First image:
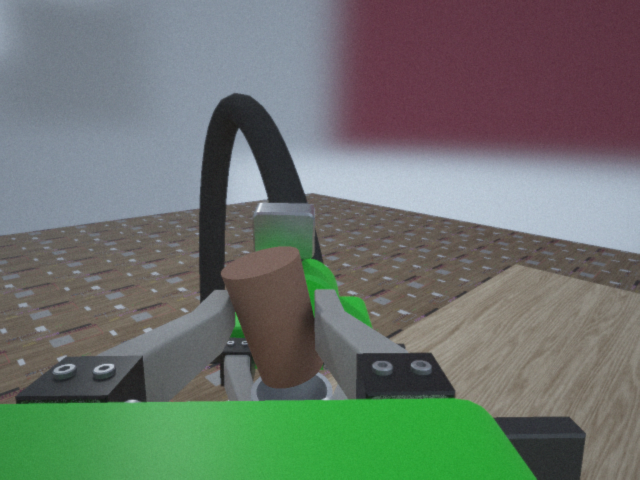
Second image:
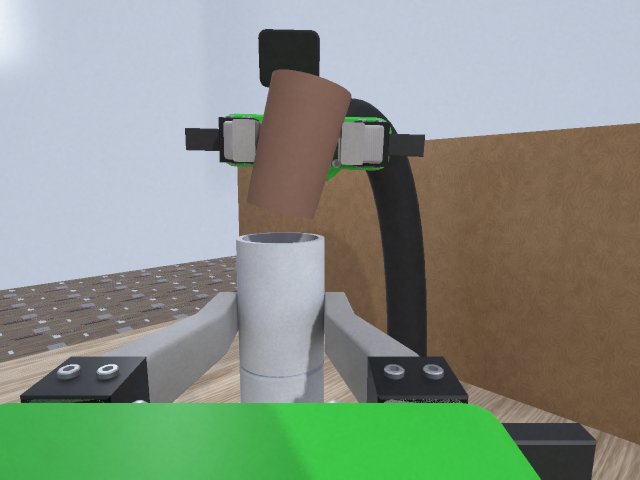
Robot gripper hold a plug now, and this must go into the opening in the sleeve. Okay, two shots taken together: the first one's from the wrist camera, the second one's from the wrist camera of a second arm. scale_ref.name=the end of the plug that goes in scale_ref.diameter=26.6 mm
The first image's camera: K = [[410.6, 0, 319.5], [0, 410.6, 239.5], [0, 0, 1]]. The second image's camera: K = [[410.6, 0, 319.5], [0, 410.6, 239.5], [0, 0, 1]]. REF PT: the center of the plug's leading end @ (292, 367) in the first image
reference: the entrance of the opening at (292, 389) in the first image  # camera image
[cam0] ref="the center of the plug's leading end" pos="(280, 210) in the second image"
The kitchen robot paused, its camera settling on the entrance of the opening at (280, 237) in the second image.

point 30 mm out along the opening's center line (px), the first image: (292, 319)
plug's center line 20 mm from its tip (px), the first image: (278, 321)
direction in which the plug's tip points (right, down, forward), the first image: [0.23, 0.93, 0.29]
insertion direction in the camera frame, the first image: [-0.03, 0.96, 0.27]
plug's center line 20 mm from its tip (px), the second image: (294, 154)
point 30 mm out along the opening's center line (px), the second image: (279, 152)
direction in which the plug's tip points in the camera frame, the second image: [-0.26, 0.96, 0.11]
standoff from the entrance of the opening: 9.8 mm
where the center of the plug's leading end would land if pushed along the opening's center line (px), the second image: (280, 237)
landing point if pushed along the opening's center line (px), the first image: (292, 389)
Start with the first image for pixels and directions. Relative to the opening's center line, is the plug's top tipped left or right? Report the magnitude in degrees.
15 deg left
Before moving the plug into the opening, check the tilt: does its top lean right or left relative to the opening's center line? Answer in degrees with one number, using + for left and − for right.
15
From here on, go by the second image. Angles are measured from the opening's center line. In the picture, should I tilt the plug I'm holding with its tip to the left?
No
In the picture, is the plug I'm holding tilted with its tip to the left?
Yes
